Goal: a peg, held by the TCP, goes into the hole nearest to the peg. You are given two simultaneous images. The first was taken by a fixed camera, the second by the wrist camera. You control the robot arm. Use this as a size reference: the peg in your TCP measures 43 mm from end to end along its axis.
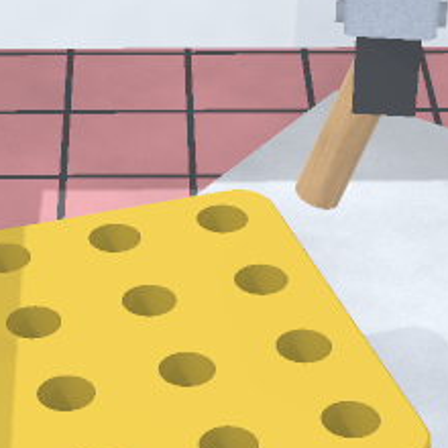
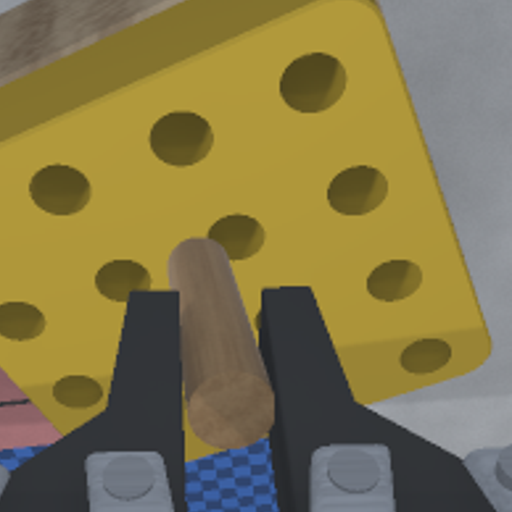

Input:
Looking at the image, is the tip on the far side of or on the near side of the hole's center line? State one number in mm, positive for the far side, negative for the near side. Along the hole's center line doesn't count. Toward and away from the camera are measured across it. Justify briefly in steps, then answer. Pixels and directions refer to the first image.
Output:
The first image: tip at [317, 193], hole at [303, 345]
The second image: tip at [198, 266], hole at [181, 139]
Let g be the gap along the axis, d the offset away from the first image's camera, and s the offset to the right in the first image
s ≈ 1.2 mm
In the first image it looks 29.8 mm out along the axis: 0.8 g + 0.59 d = 29.8
In the second image it looks 1.5 mm across the axis (right is positive): -1.0 d = 1.5
Solving: g = 38.4 mm, d = -1.5 mm
So: -1.5
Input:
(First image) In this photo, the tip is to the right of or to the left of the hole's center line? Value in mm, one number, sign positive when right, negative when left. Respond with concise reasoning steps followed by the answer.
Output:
Tip at [317, 193], hole at [303, 345]
Gap along the axis ≈ 38.2 mm
Pushed straight in, it lands at [309, 350]
Its miss has a component of 5.8 px right
Scale that way ≈ 4.84 px/mm
Offset = 5.8 / 4.84 = 1.2 mm
So: +1.2
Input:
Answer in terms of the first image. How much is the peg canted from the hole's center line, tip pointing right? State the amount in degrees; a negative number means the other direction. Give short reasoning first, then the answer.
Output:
Tip at [317, 193]
10 mm back along its center line: [335, 154]
If it were straight, that would be at [319, 150]
The difference has a component of 16.7 px right
At about 5.2 px/mm, that's 16.7 / 5.2 = 3.2 mm
Its tail end leans asin(3.2 / 10) = 19° that way, so its tip points left
So: -19
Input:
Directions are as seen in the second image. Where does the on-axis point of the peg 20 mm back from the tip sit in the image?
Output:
[211, 321]
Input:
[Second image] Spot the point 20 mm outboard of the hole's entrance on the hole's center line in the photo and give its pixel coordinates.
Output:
[184, 202]
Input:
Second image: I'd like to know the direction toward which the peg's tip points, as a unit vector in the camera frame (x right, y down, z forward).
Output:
[-0.07, -0.38, 0.92]
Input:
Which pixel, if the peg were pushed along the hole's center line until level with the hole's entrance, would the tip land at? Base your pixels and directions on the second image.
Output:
[189, 133]
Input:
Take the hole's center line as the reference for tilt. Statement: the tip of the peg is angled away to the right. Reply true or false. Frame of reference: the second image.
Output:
false
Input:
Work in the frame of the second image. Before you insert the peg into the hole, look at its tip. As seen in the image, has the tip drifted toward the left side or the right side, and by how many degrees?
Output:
The left side, 3 degrees
